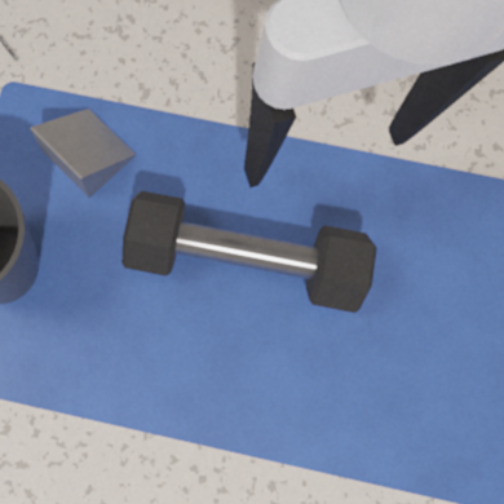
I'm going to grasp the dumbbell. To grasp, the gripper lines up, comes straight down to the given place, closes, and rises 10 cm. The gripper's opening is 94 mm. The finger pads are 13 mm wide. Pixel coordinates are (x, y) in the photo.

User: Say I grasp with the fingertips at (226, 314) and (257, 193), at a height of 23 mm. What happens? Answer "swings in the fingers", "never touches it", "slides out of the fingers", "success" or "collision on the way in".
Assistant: success
